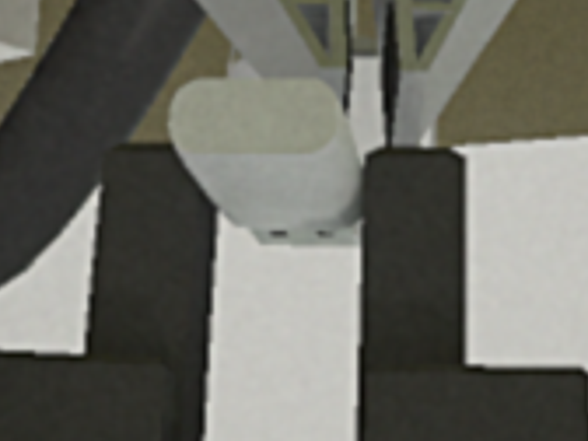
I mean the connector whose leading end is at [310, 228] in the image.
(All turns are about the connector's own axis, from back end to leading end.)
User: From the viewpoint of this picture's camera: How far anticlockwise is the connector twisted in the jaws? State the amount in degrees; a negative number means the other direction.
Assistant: -1
